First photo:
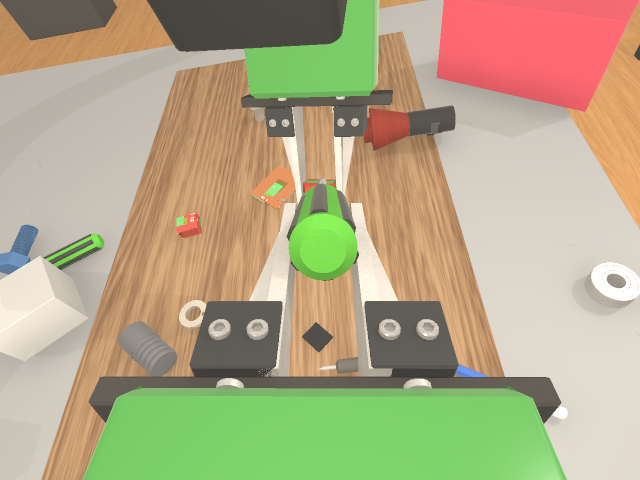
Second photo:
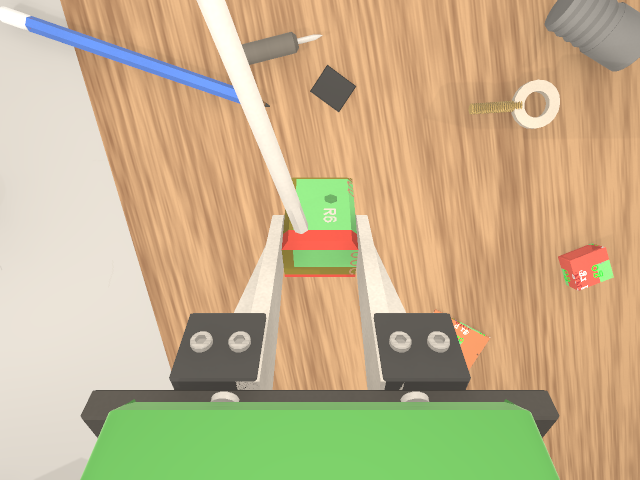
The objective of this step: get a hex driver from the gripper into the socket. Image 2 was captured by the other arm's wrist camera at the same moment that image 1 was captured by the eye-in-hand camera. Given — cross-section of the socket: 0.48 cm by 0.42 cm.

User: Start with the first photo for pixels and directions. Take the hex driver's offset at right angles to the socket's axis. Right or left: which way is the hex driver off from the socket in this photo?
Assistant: It's off to the right.

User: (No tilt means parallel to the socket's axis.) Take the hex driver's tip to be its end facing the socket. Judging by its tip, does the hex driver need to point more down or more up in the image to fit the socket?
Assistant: up

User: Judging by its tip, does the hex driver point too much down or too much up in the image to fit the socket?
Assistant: down

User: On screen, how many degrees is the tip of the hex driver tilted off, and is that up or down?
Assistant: 4°, down

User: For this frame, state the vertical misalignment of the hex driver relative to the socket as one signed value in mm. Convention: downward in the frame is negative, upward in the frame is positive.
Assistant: +24.6 mm

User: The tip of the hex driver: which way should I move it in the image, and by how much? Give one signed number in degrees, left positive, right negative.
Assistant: -12°
